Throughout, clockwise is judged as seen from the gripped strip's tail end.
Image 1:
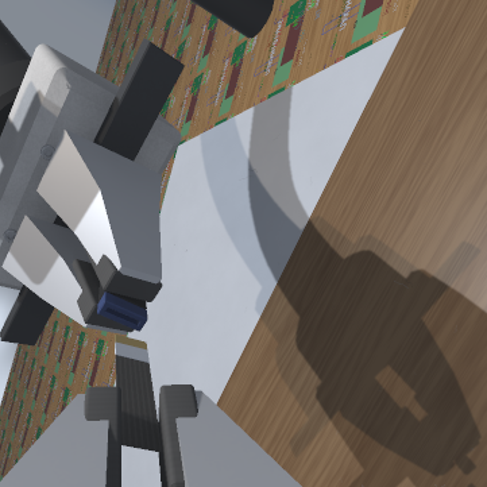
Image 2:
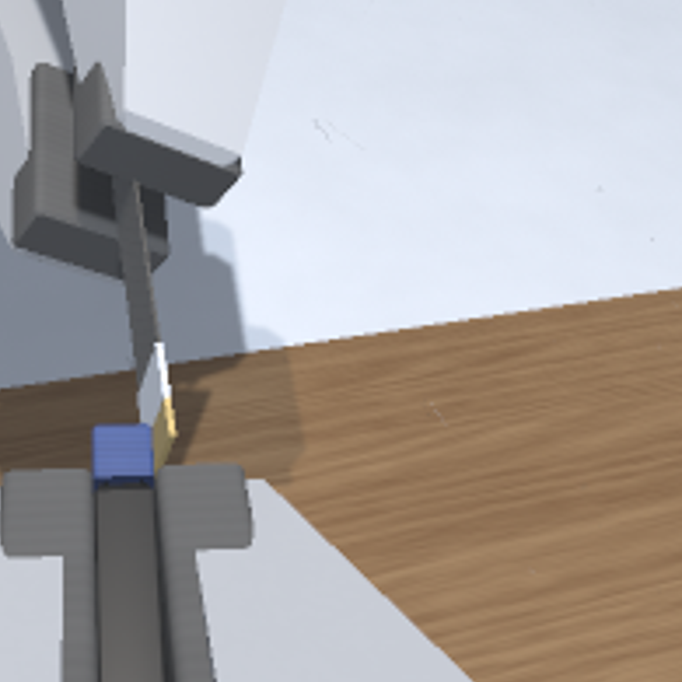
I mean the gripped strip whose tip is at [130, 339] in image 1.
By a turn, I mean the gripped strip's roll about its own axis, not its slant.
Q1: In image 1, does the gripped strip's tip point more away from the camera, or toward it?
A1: Away
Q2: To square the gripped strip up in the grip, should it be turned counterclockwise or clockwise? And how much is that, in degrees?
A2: Counterclockwise, 19°
